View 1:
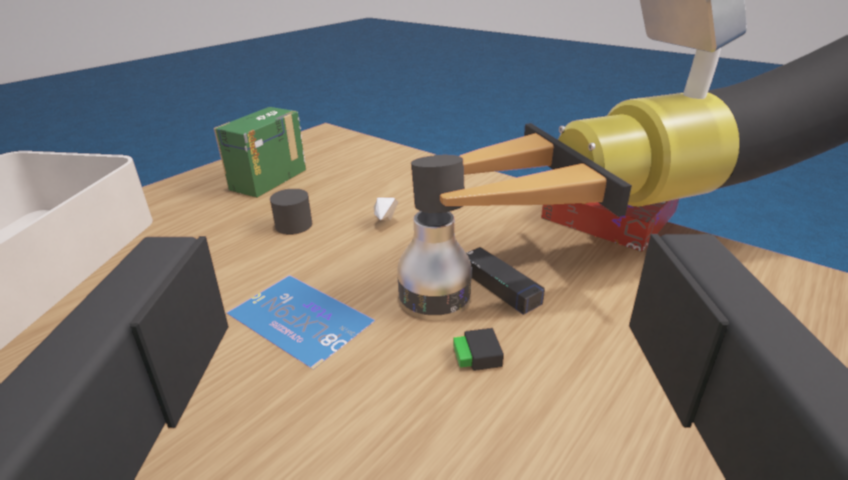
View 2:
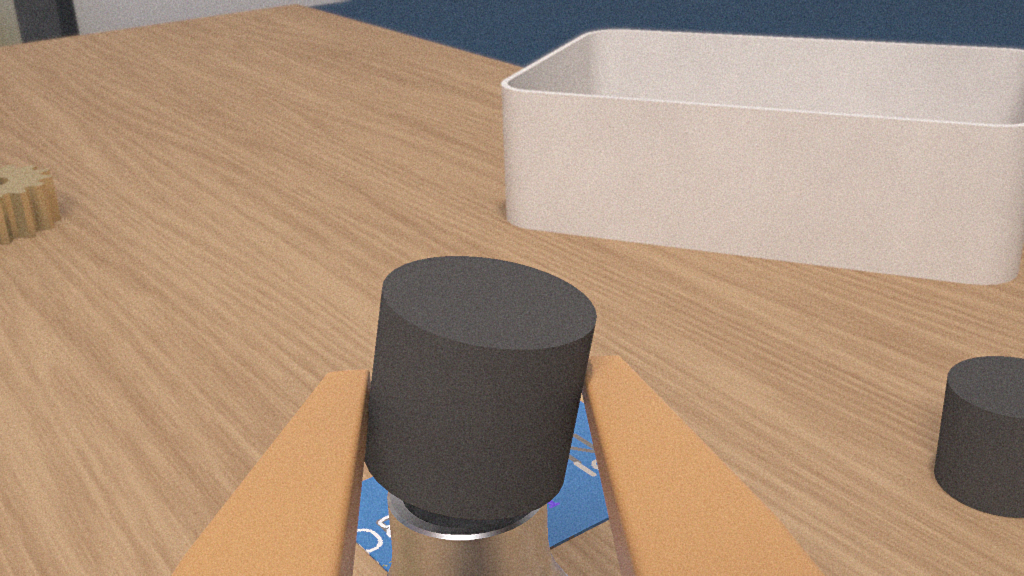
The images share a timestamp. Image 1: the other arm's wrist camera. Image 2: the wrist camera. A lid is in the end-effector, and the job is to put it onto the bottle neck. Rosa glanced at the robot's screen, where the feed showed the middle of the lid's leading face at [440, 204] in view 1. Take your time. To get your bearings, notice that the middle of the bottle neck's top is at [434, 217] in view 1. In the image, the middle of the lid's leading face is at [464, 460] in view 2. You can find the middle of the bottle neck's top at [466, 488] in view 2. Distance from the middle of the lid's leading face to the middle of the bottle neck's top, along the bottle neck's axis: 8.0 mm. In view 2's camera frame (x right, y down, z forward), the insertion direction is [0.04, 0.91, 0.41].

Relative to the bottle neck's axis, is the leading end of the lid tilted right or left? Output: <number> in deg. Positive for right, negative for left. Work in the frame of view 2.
-10.7
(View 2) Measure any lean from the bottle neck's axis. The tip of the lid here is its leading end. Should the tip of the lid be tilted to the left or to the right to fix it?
The tip should be tilted to the right.
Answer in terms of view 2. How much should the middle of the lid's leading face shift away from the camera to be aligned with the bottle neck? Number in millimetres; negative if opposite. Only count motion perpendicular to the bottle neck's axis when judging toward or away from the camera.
4.0
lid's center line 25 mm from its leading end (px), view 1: [437, 165]
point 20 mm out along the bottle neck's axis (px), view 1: [433, 188]
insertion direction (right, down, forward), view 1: [0.01, 0.85, 0.52]
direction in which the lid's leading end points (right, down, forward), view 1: [0.08, 0.93, 0.36]
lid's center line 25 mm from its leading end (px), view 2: [487, 318]
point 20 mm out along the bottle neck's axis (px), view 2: [460, 381]
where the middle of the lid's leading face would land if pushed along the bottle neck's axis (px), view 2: [467, 502]
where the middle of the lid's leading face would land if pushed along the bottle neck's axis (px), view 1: [439, 216]
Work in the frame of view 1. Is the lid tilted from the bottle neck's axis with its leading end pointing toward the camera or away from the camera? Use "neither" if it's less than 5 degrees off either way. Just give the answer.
toward
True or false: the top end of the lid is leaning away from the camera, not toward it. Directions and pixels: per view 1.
True
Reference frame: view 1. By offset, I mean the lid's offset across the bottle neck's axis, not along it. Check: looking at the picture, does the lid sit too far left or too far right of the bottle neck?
Too far right
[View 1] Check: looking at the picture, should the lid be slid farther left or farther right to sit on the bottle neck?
Farther left
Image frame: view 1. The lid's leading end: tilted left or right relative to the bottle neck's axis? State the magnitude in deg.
right, 3.7 degrees
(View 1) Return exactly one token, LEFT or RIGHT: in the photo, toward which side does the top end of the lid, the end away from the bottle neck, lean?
LEFT
